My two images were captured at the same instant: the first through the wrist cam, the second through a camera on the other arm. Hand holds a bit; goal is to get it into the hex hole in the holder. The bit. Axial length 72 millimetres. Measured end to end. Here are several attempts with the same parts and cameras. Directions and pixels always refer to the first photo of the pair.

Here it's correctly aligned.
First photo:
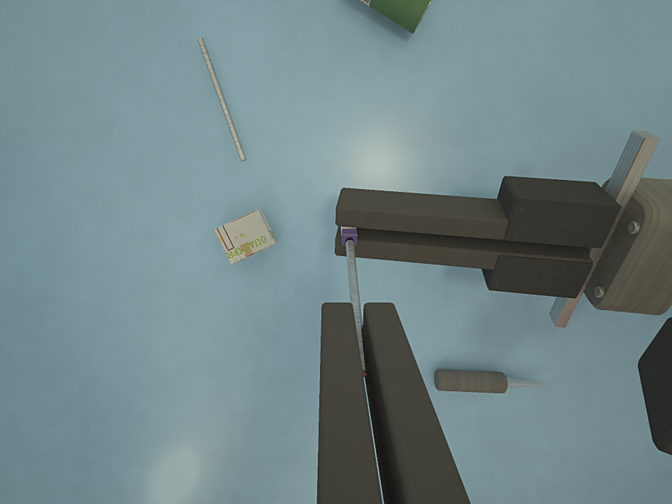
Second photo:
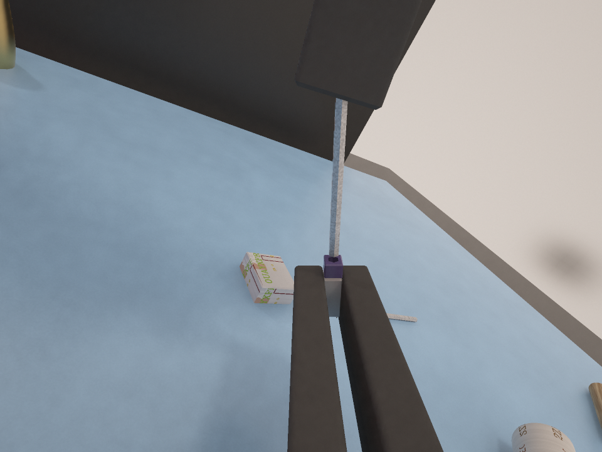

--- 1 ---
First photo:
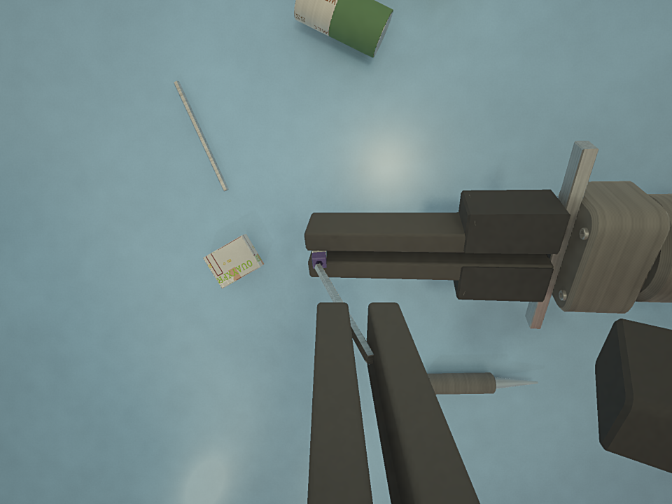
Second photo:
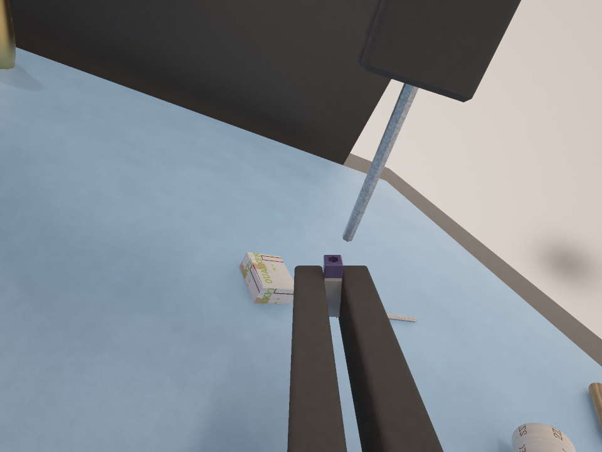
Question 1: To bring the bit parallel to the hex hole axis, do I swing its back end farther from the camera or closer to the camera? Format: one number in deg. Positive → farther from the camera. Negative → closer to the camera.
14
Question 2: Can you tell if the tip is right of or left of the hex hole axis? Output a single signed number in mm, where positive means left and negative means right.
1
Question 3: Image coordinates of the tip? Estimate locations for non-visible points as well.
(318, 266)

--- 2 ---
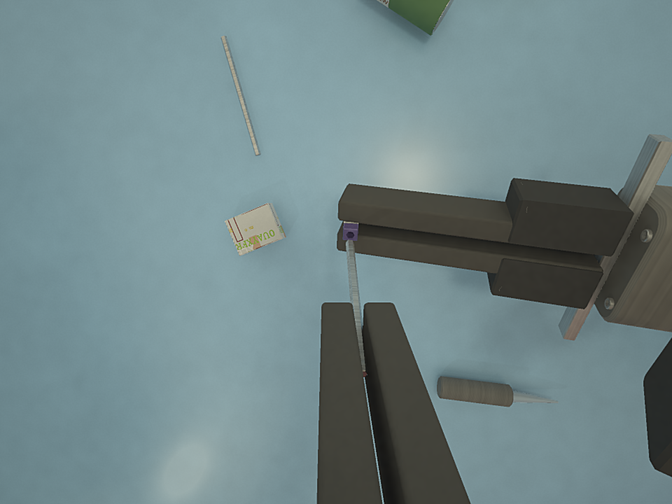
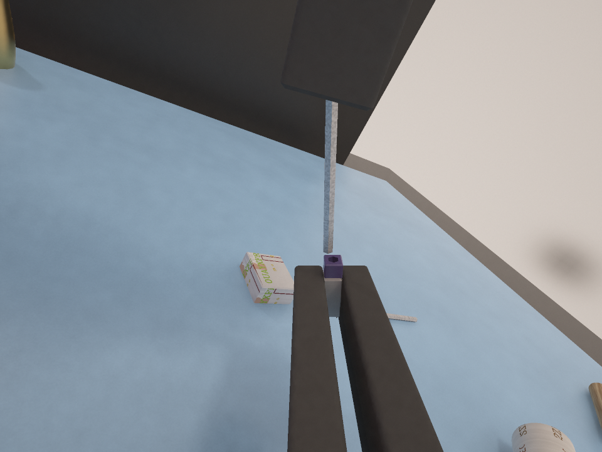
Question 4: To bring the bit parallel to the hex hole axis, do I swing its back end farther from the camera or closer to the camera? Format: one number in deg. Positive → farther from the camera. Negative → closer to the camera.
-1
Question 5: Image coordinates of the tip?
(349, 242)
